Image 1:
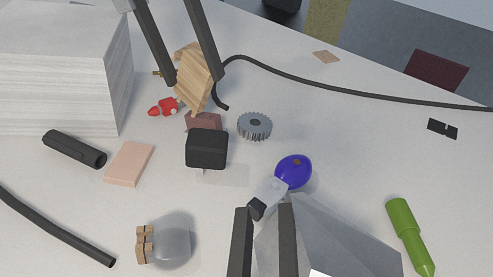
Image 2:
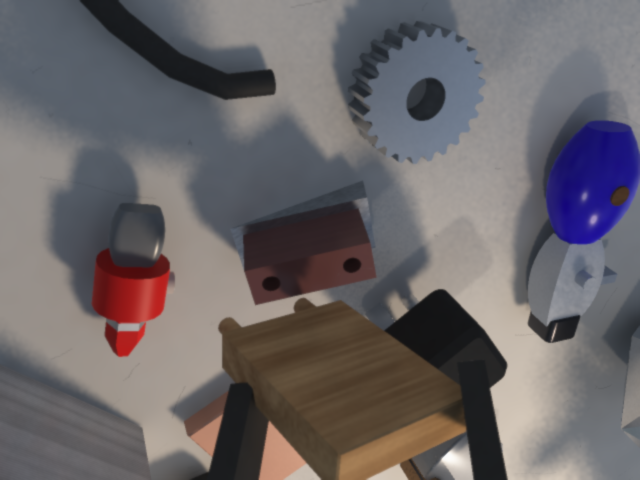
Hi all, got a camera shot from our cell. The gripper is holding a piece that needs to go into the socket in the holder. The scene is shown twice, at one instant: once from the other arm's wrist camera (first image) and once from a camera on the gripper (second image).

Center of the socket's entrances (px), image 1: (201, 114)
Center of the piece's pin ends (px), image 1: (185, 108)
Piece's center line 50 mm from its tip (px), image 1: (198, 66)
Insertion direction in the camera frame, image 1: [0.10, 0.80, 0.59]
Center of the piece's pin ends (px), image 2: (264, 314)
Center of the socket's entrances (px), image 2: (311, 274)
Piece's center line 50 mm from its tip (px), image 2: (391, 426)
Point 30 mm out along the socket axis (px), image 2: (326, 354)
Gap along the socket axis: 6.9 mm
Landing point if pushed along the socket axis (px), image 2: (262, 297)
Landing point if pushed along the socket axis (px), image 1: (187, 115)

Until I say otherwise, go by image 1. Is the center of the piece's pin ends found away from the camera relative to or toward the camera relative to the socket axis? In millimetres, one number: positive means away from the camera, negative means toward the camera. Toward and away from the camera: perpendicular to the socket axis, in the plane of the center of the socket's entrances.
5.6

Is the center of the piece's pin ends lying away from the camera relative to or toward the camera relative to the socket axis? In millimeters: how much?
Away, 5.6 mm

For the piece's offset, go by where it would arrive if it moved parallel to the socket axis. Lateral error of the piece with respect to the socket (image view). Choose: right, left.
Left

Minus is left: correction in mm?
13.3 mm

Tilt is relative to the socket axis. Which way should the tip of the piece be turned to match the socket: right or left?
Right

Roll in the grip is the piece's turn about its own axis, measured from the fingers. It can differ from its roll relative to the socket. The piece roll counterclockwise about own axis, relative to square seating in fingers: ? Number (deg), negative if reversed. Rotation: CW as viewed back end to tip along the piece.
-19

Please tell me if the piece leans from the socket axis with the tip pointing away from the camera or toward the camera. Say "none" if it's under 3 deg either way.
Away

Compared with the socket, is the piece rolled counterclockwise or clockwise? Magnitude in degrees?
Clockwise, 18 deg
